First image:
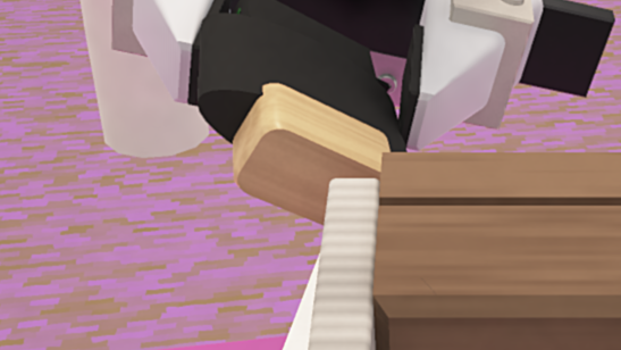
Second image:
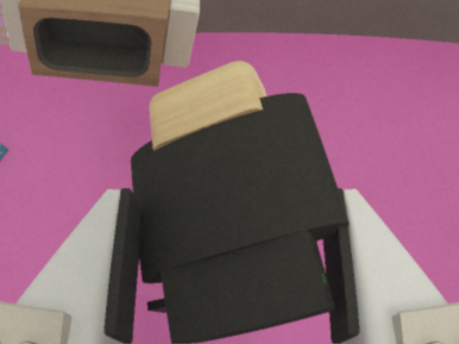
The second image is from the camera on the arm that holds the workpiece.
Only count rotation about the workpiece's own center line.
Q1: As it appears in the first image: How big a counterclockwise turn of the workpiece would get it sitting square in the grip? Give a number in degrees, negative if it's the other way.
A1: 21
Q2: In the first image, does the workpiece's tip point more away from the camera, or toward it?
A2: toward
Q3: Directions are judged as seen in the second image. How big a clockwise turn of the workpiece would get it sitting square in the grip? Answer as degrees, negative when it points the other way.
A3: 21
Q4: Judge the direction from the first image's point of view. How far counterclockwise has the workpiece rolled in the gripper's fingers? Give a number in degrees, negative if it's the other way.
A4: -21
